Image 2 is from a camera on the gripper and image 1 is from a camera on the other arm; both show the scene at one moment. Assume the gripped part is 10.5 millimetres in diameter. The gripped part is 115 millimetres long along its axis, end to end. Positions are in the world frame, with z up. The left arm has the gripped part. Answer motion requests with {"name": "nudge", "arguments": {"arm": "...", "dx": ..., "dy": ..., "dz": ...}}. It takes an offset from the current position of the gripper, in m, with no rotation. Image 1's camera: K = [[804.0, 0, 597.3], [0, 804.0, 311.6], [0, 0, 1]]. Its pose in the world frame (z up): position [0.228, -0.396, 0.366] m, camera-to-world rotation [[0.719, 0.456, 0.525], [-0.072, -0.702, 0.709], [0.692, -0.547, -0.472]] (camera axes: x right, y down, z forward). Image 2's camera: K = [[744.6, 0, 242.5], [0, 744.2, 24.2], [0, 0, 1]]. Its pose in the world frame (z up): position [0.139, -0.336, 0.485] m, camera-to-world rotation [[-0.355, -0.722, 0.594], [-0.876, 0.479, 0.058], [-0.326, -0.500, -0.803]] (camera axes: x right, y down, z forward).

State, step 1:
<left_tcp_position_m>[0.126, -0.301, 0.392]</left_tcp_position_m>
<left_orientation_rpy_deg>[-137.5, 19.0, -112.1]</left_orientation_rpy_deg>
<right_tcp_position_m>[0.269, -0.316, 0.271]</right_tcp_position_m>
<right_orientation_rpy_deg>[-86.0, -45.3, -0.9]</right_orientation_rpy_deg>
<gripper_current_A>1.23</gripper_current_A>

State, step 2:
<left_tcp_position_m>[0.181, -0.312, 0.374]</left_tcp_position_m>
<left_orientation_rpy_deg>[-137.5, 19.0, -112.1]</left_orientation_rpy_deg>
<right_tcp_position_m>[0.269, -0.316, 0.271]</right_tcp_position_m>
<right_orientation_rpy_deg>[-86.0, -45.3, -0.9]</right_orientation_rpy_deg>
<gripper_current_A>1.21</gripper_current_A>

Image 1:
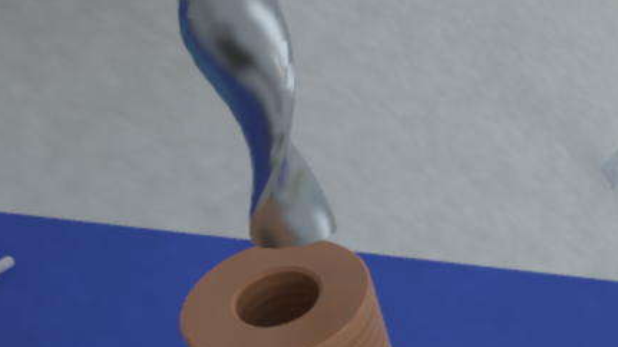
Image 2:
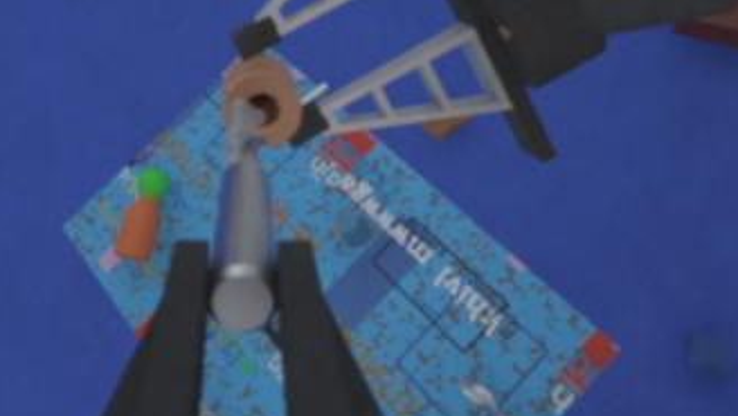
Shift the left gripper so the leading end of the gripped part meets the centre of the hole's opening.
{"name": "nudge", "arguments": {"arm": "left", "dx": 0.002, "dy": -0.003, "dz": -0.008}}

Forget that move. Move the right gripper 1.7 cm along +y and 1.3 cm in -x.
{"name": "nudge", "arguments": {"arm": "right", "dx": -0.013, "dy": 0.017, "dz": 0.000}}
